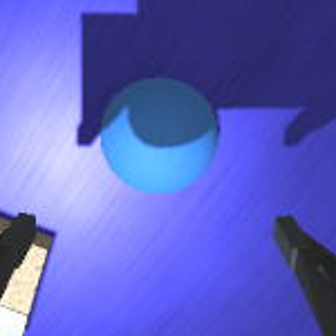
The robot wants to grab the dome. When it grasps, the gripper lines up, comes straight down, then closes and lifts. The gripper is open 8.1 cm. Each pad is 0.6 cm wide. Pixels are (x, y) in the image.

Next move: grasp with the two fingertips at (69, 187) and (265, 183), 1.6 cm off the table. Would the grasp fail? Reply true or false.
true
